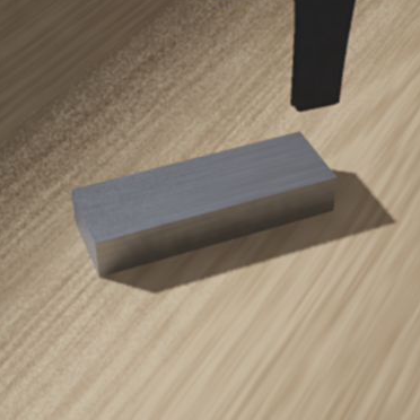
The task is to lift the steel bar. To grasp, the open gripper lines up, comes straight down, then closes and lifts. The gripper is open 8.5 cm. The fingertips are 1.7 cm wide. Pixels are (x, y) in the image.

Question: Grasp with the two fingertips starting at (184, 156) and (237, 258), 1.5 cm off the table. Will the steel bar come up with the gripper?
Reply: Yes.
